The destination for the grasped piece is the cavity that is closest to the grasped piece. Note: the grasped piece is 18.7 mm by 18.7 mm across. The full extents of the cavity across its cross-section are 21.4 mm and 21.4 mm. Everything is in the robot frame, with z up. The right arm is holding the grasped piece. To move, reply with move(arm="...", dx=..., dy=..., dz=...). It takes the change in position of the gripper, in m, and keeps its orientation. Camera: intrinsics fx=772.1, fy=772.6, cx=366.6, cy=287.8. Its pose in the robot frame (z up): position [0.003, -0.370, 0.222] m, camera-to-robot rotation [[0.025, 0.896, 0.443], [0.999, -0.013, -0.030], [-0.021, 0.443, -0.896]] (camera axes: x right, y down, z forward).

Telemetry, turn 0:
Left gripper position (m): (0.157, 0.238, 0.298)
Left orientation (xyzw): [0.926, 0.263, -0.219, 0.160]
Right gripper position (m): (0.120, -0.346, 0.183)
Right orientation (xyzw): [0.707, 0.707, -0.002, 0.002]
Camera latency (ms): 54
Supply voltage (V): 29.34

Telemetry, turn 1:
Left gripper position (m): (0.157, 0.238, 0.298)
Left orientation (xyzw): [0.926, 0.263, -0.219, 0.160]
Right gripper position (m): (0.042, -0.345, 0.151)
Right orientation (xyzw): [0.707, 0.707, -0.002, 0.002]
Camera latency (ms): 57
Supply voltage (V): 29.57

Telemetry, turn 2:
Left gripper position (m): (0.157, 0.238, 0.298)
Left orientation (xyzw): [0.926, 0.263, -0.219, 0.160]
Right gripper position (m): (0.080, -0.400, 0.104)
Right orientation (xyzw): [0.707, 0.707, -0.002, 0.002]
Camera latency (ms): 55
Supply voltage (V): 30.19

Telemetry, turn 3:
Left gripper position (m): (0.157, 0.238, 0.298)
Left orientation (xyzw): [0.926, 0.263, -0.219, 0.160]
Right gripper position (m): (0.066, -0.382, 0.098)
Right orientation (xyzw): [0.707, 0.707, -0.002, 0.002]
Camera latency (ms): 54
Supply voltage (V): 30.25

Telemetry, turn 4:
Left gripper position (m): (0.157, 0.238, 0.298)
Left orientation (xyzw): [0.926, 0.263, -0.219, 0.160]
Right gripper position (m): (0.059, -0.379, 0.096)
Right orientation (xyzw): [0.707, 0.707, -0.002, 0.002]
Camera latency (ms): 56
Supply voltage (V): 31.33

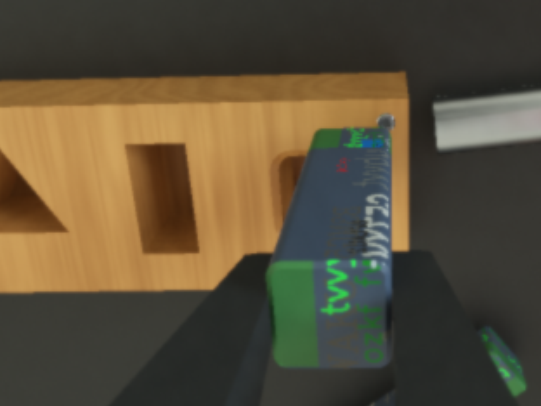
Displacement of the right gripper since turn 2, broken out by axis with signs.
(-0.021, 0.021, -0.008)

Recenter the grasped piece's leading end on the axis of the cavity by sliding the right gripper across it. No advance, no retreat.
move(arm="right", dx=0.011, dy=-0.009, dz=0.000)
